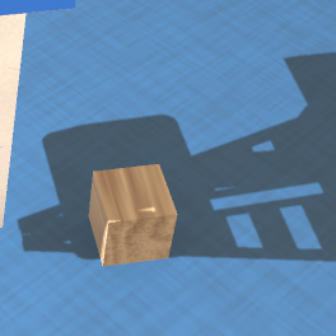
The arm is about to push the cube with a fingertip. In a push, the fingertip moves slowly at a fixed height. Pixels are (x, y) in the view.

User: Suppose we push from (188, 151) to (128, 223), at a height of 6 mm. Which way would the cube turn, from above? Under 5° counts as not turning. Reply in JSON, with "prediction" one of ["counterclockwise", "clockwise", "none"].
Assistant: {"prediction": "none"}
